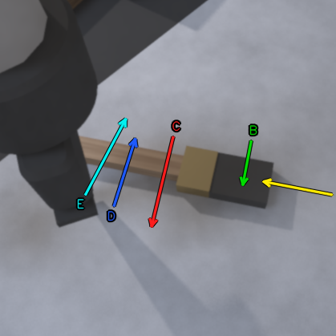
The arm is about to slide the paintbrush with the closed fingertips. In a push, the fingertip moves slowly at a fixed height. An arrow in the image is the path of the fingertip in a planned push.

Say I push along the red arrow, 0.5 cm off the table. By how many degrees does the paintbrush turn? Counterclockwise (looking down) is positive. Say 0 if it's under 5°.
45
